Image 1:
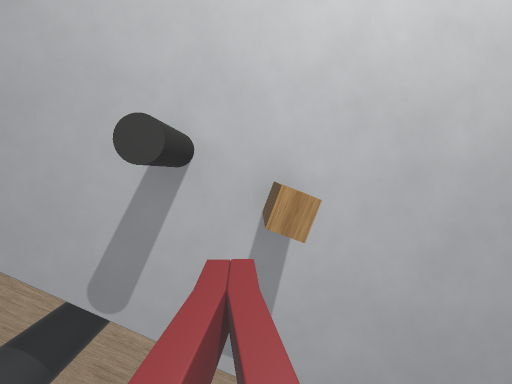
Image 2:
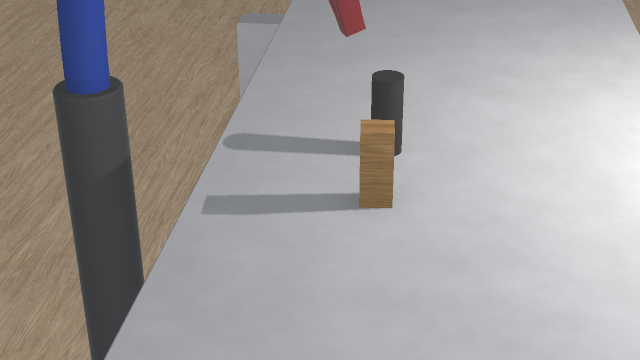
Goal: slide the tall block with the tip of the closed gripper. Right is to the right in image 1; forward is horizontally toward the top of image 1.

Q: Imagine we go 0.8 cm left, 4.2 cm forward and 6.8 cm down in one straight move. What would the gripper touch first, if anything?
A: Nothing
